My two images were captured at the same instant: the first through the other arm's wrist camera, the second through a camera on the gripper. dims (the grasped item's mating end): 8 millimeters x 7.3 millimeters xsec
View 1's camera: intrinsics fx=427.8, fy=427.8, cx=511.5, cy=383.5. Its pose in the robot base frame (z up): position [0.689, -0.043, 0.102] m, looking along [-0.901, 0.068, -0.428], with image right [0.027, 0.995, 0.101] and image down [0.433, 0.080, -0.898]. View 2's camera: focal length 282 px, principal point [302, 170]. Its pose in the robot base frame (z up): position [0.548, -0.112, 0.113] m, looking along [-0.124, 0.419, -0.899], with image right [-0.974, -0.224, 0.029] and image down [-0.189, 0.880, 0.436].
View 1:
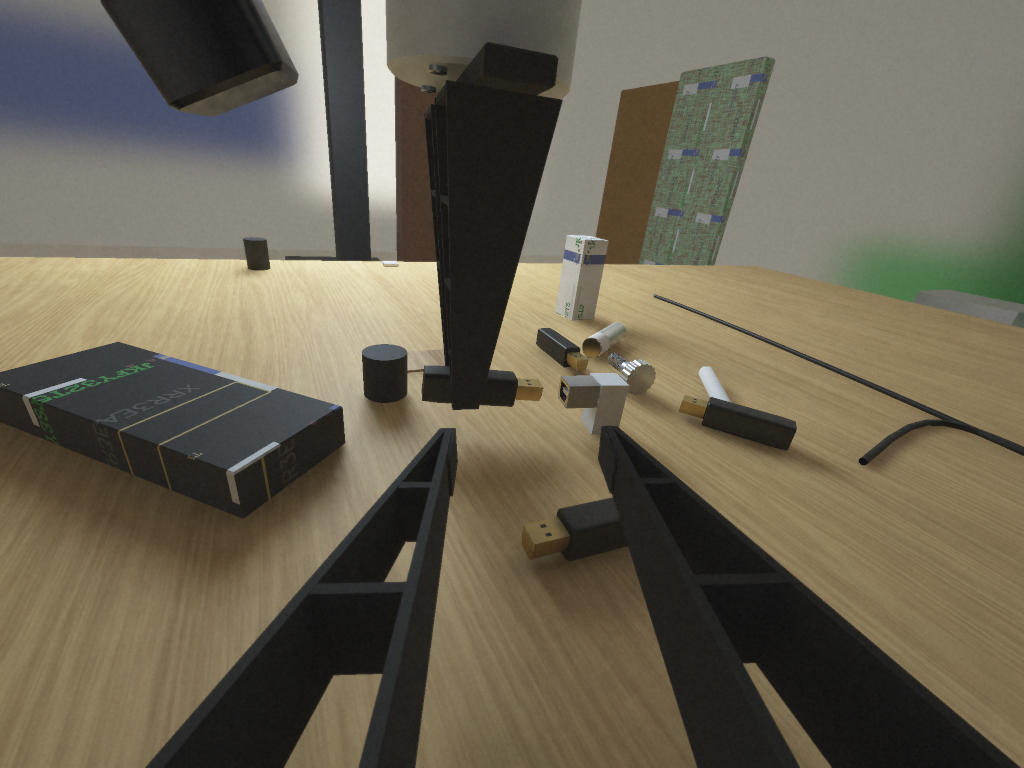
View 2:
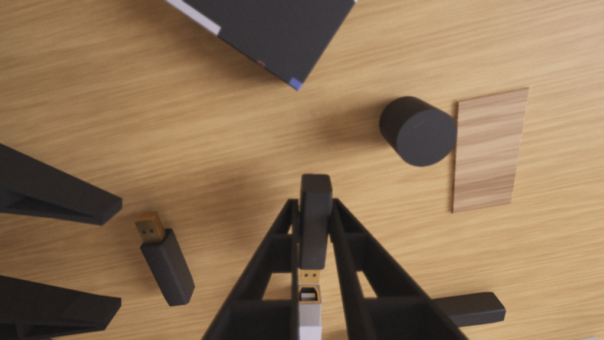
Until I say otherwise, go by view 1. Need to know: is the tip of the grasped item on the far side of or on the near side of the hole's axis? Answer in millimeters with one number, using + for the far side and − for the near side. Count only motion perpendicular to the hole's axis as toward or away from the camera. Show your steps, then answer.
View 1: leading end at [539, 390], hole at [563, 391]
View 2: leading end at [309, 277], hole at [308, 294]
Let g be the gap along the axis, d the offset away from view 1's camera, and s the offset downward in view 1
s ≈ -0.7 mm
In view 1 it looks 10.6 mm out along the axis: 0.93 g + 0.37 d = 10.6
In view 2 it looks 0.2 mm across the axis (right is positive): 0.85 d - 0.53 s = 0.2
Solving: g = 11.5 mm, d = -0.2 mm
Answer: -0.2
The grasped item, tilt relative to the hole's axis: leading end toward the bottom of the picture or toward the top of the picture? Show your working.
Leading end at [539, 390]
50 mm back along its center line: [424, 383]
If it were straight, that would be at [424, 392]
The difference has a component of 9.7 px toward the top of the picture
At about 2.43 px/mm, that's 9.7 / 2.43 = 4.0 mm
Its tail end leans asin(4.0 / 50) = 5° that way, so its leading end points toward the bottom of the picture
Answer: down
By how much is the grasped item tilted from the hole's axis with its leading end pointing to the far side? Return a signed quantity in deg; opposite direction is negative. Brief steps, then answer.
If it were straight, the grasped item would be seen about 72° from end-on
It's seen about 71° from end-on
Its tail end leans 72 - 71 = 1° to the near side, so its leading end points to the far side
Answer: 1
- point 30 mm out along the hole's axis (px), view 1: [498, 393]
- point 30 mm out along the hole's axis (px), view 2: [310, 243]
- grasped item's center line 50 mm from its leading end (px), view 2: [316, 183]
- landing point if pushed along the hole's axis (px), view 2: [308, 295]
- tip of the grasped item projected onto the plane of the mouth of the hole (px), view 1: [563, 390]
